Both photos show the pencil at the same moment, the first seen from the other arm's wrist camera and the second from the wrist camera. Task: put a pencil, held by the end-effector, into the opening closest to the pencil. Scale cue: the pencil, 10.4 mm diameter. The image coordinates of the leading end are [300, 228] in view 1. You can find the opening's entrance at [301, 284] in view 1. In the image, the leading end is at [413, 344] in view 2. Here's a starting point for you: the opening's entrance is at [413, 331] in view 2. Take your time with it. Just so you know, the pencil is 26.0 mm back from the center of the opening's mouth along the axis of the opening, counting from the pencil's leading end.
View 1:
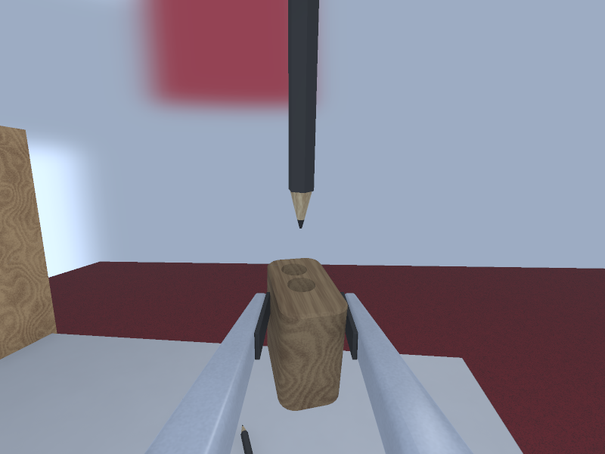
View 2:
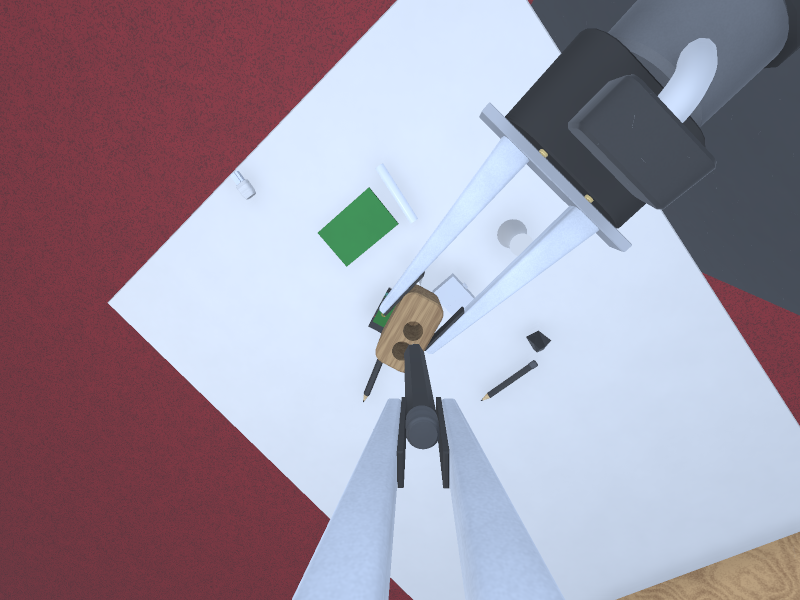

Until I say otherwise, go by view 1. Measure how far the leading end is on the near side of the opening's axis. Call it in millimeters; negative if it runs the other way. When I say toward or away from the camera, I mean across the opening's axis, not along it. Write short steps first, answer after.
View 1: leading end at [300, 228], opening at [301, 284]
View 2: leading end at [413, 344], opening at [413, 331]
Let g be the gap along the axis, d the offset away from view 1's camera, and s the offset to the right in view 1
s ≈ -1.2 mm
In view 1 it looks 23.0 mm out along the axis: 0.87 g + 0.5 d = 23.0
In view 2 it looks 0.3 mm across the axis (right is positive): -0.66 d - 0.75 s = 0.3
Solving: g = 25.9 mm, d = 0.9 mm
Final answer: -0.9

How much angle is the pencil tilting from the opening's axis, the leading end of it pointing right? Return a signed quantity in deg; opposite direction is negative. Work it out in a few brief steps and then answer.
Leading end at [300, 228]
50 mm back along its center line: [302, 96]
If it were straight, that would be at [305, 97]
The difference has a component of 3.4 px left
At about 2.79 px/mm, that's 3.4 / 2.79 = 1.2 mm
Its rear end leans asin(1.2 / 50) = 1° that way, so its leading end points right
Final answer: 1

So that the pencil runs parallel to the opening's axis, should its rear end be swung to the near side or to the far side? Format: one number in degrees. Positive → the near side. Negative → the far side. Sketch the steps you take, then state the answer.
If it were straight, the pencil would be seen about 71° from end-on
It's seen about 69° from end-on
Its rear end leans 71 - 69 = 2° to the near side, so its leading end points to the far side
Final answer: -2
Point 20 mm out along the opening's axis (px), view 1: [303, 242]
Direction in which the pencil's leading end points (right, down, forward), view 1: [-0.01, 0.94, 0.35]
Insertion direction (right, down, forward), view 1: [-0.04, 0.94, 0.32]
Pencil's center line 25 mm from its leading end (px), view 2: [414, 357]
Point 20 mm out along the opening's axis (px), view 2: [412, 339]
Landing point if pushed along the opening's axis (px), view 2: [413, 333]
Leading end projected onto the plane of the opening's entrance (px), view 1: [298, 283]
